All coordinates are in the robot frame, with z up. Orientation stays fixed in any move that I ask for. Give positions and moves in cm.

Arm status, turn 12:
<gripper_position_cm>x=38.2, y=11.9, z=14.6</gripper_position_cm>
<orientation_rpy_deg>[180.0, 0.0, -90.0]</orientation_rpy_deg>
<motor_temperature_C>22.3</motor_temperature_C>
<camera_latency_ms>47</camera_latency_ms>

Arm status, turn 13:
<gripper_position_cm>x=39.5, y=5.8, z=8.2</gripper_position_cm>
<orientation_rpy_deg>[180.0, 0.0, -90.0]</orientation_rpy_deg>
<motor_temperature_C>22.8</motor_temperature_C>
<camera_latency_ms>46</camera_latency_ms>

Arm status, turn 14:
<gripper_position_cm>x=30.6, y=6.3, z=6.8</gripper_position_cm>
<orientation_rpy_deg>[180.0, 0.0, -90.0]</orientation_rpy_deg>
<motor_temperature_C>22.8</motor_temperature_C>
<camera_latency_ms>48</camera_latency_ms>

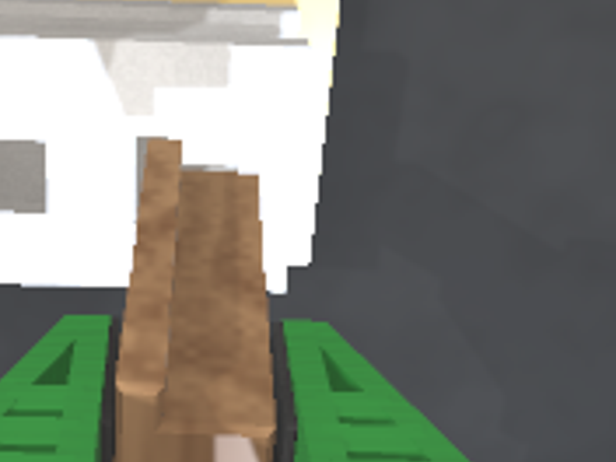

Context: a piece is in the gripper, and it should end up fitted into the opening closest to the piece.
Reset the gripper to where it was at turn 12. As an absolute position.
x=38.2, y=11.9, z=14.6

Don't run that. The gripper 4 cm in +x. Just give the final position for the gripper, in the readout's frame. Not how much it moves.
x=34.6, y=6.3, z=6.8

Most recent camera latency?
48 ms

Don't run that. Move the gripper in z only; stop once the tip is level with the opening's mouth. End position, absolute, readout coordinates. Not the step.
x=30.6, y=6.3, z=5.6
